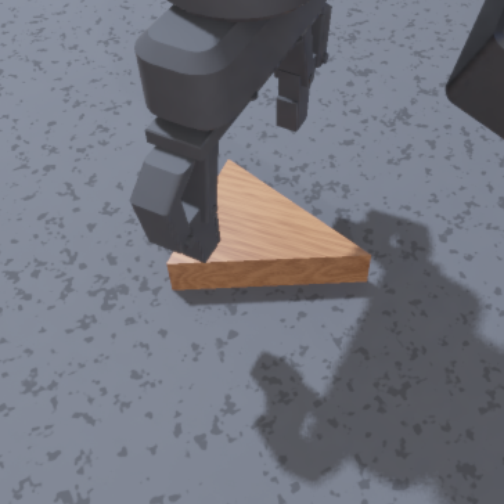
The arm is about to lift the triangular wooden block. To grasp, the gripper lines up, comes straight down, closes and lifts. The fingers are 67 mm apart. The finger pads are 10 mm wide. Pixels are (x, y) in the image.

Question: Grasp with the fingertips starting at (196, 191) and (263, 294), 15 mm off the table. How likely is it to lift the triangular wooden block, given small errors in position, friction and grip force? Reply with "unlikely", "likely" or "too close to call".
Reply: too close to call
